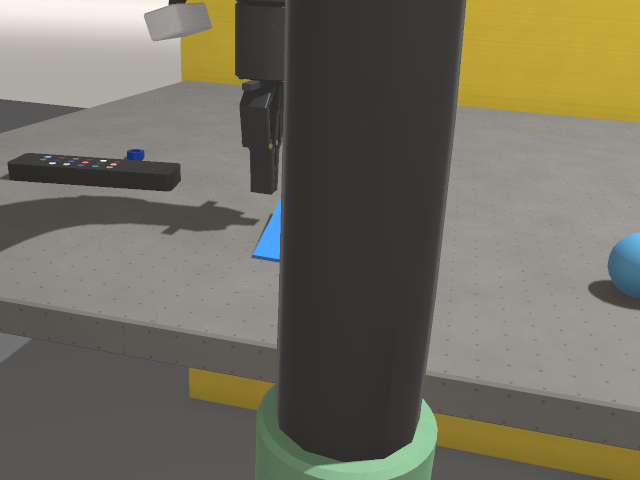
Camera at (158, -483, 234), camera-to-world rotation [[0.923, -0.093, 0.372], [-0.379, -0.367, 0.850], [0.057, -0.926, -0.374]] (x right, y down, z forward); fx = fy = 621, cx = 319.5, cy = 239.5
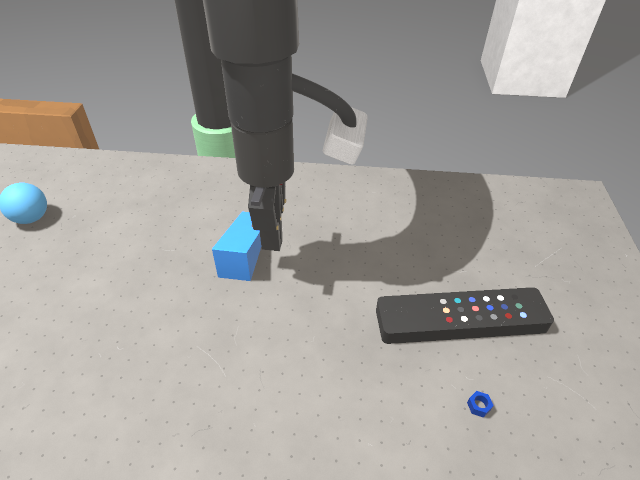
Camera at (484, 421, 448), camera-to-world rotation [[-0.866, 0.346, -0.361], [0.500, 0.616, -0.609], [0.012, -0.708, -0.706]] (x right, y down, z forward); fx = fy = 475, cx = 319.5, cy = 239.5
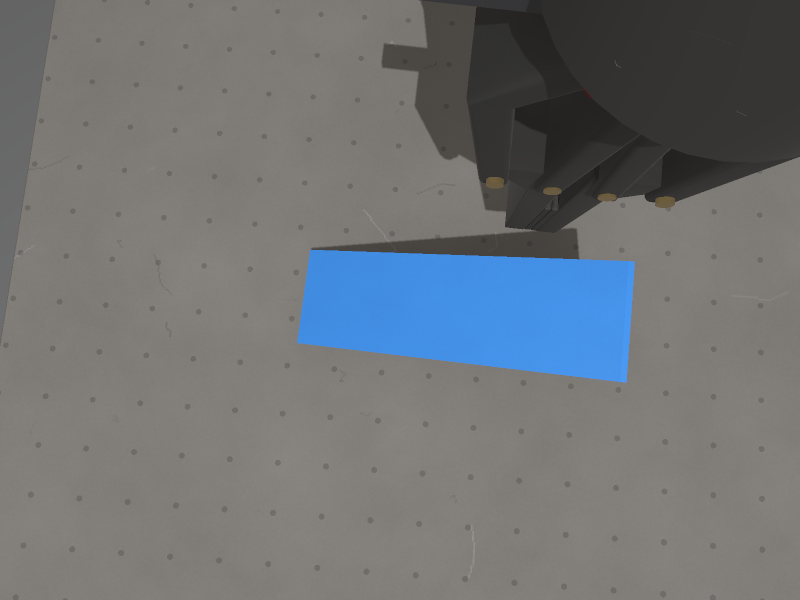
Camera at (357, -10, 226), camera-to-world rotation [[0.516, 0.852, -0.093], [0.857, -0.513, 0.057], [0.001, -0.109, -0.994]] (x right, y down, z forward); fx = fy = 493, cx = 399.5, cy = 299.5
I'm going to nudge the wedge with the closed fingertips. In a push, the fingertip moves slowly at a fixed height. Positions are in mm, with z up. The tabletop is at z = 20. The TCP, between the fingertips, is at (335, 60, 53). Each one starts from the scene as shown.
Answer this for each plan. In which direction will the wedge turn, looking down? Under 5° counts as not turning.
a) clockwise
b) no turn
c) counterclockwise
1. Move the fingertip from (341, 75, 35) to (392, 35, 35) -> a
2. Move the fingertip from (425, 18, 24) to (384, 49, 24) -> c
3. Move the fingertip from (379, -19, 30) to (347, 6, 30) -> a
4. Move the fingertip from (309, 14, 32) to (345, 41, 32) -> b
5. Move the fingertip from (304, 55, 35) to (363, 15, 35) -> c
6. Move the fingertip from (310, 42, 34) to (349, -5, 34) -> c
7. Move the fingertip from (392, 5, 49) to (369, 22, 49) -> b
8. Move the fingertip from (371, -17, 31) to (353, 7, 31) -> a
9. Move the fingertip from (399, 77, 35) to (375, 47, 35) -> b
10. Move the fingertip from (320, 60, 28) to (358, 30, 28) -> b
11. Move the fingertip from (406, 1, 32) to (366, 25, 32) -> b
